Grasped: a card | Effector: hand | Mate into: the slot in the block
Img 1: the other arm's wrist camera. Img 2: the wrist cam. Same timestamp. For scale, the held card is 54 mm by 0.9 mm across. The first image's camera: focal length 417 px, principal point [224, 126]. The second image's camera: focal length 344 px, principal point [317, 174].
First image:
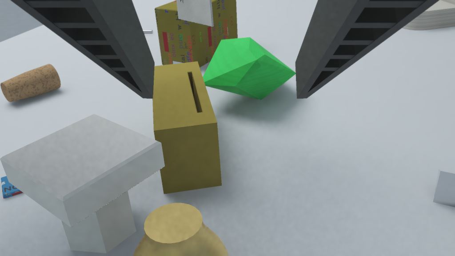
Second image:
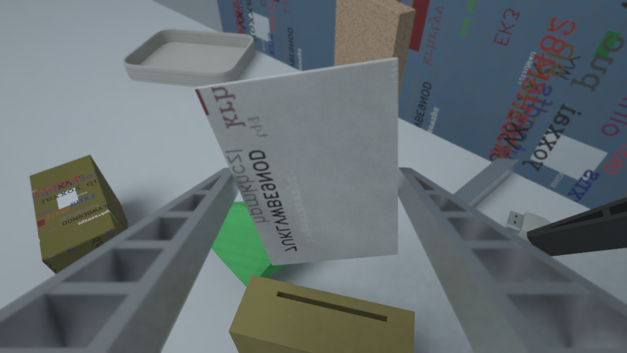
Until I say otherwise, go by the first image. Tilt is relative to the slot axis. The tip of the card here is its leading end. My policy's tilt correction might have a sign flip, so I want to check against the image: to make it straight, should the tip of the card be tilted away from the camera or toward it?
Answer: The tip should be tilted away from the camera.

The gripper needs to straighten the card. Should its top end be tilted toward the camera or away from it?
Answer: toward

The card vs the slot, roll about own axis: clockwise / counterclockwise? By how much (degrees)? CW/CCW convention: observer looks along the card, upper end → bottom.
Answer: Counterclockwise, 14°

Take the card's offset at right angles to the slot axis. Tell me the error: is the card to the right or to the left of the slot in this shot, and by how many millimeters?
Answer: To the right, 3.3 millimeters

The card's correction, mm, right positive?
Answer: -3.3 mm
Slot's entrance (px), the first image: [194, 89]
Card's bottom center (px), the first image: [194, 22]
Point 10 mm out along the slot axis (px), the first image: [192, 73]
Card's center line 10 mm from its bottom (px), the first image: [192, 2]
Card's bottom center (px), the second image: [334, 259]
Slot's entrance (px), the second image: [330, 305]
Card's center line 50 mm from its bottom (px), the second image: [315, 174]
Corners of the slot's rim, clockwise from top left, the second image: [278, 291], [387, 316], [386, 321], [276, 295]
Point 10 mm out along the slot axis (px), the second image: [331, 296]
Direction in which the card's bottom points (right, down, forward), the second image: [0.16, 0.73, 0.67]
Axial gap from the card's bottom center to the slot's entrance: 37.5 mm
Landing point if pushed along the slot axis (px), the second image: [331, 299]
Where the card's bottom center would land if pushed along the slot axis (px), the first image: [200, 88]
